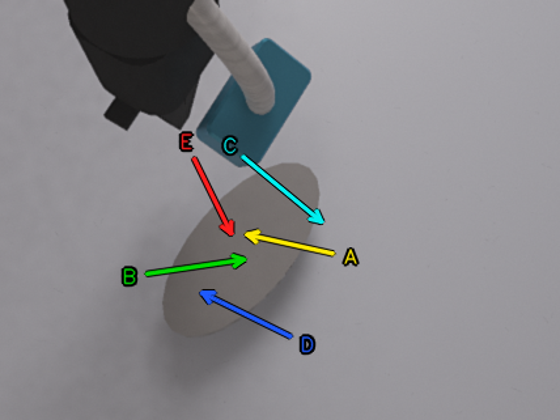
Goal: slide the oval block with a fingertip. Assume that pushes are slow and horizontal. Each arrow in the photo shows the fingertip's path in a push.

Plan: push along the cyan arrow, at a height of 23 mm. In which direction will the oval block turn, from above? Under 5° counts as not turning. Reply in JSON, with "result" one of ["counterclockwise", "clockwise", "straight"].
{"result": "clockwise"}
